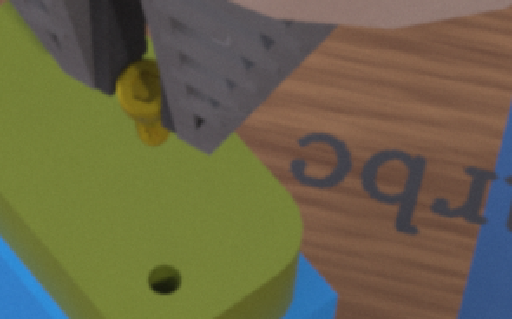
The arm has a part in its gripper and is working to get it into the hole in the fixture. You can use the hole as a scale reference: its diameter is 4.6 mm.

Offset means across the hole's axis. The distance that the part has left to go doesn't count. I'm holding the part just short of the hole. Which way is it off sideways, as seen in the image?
Left.
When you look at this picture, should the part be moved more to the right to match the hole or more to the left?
right
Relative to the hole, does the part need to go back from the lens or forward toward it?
Forward toward the lens, 0.6 mm.
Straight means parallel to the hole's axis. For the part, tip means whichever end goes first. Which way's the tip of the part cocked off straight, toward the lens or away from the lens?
Away
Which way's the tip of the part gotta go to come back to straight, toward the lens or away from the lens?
Toward
